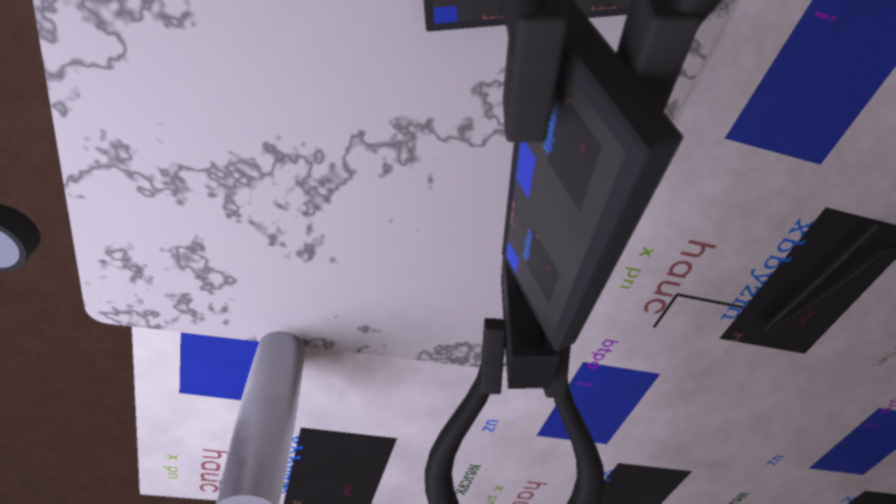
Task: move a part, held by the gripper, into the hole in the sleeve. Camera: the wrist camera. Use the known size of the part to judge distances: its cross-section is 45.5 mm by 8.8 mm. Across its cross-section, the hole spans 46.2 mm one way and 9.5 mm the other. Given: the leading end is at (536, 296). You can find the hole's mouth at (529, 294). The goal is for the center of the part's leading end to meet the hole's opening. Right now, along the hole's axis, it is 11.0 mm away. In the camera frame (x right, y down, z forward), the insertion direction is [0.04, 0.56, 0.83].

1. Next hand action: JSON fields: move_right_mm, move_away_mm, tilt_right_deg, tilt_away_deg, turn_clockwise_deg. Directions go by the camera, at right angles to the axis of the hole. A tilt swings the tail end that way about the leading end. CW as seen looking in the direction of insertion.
{"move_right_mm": -2.9, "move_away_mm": 6.6, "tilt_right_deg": -2, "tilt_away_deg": 7, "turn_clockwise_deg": 24}
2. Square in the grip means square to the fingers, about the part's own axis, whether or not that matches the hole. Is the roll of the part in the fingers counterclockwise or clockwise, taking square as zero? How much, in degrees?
24 degrees counterclockwise
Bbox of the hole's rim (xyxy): [514, 247, 546, 346]
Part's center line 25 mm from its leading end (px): (544, 268)
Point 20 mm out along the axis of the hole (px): (533, 268)
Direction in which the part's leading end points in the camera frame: [0.04, 0.45, 0.89]
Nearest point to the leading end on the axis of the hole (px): (531, 280)
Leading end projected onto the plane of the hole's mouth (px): (534, 309)
